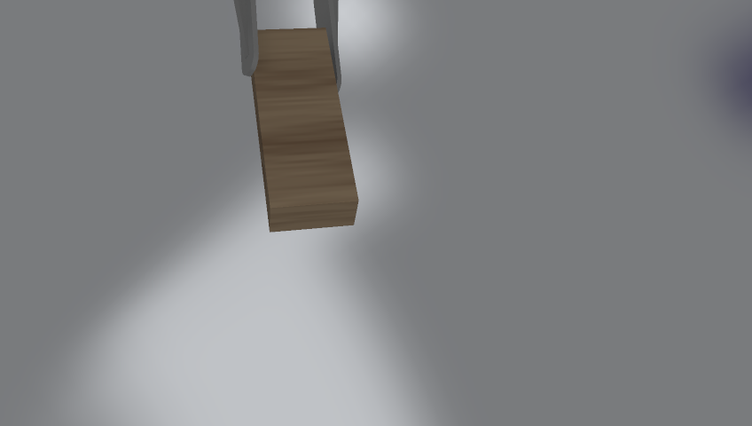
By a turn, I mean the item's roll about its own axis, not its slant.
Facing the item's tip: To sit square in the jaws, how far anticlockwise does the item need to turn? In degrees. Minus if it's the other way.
-24
